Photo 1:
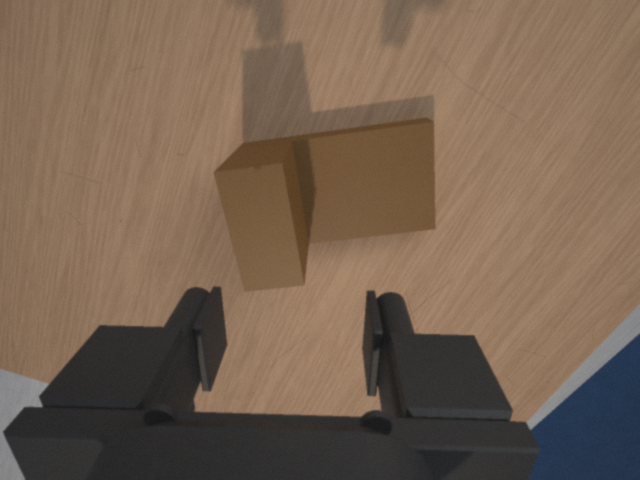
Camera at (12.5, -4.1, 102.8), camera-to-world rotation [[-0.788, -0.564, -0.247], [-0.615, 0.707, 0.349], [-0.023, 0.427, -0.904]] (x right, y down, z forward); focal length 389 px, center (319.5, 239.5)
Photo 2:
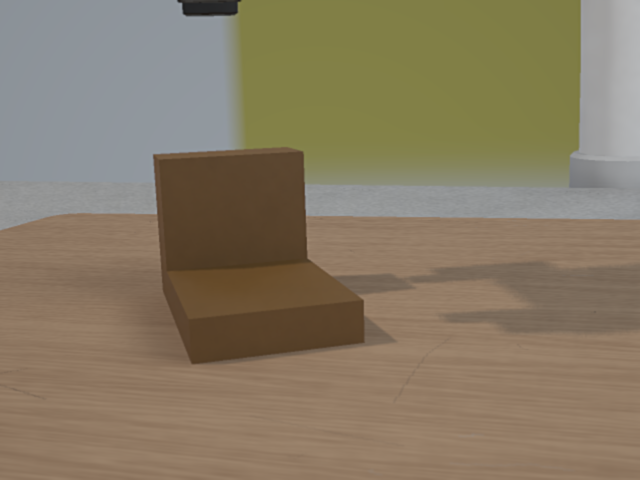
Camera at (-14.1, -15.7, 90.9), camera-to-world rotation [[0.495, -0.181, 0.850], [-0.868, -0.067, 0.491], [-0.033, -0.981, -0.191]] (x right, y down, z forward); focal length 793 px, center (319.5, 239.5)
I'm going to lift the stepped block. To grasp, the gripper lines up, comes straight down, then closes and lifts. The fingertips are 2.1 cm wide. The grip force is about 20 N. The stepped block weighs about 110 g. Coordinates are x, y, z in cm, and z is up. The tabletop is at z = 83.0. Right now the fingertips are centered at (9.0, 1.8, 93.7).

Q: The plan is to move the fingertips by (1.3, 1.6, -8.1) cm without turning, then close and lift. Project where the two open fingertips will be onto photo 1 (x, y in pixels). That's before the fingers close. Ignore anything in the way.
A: (226, 222) and (309, 224)

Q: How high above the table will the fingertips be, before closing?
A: 2.6 cm

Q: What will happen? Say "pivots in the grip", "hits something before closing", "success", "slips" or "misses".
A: success
